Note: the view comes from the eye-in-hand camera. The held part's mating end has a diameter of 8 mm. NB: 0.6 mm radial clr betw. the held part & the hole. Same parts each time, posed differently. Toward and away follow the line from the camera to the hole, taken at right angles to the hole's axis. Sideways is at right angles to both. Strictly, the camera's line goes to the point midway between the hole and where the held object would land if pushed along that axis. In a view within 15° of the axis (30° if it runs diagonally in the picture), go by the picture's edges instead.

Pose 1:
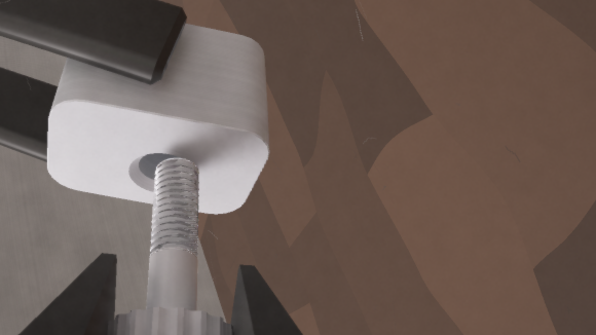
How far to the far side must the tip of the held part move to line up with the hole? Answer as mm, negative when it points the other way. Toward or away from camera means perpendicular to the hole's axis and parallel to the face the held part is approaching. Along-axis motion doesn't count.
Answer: 4
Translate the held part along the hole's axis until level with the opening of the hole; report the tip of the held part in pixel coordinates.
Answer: x=178, y=161

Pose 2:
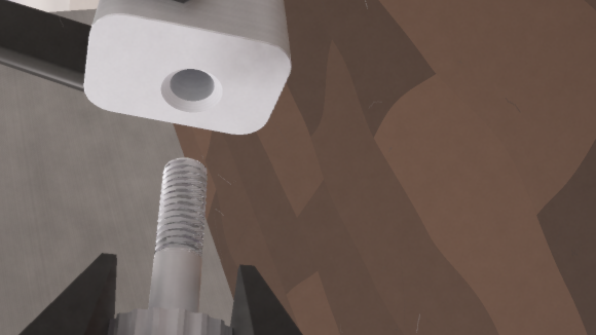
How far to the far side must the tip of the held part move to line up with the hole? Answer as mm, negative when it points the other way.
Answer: 0
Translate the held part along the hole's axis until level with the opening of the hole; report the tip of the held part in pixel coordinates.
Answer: x=191, y=91

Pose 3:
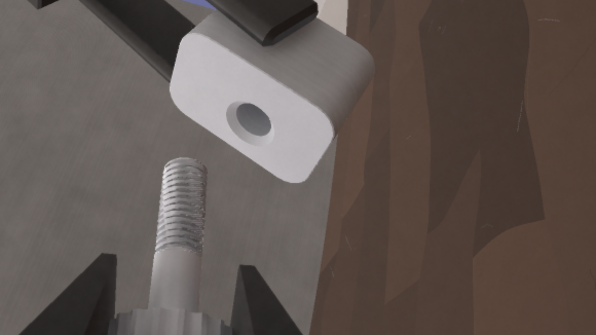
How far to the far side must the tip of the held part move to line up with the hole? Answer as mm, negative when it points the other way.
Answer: 12
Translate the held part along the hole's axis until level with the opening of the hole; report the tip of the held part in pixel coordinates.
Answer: x=261, y=84

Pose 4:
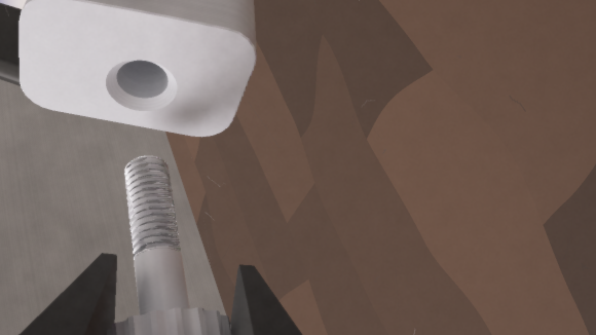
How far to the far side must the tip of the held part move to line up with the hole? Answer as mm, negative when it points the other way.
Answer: -11
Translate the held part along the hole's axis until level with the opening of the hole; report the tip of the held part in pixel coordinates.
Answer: x=151, y=129

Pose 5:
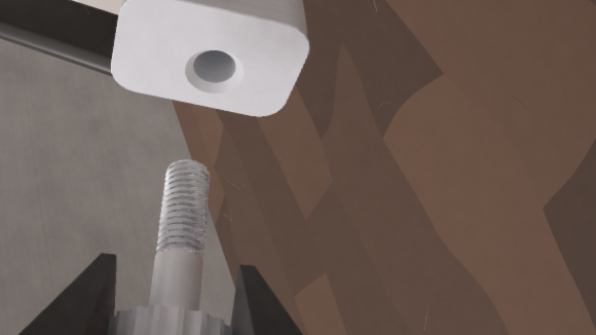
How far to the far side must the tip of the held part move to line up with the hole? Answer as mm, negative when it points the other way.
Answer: -1
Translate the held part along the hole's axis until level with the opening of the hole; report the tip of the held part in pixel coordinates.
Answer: x=197, y=72

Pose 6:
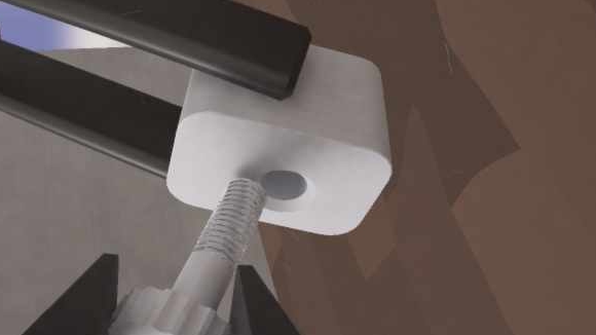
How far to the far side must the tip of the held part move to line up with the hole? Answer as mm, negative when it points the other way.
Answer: 2
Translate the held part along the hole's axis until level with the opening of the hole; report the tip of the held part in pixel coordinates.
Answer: x=248, y=181
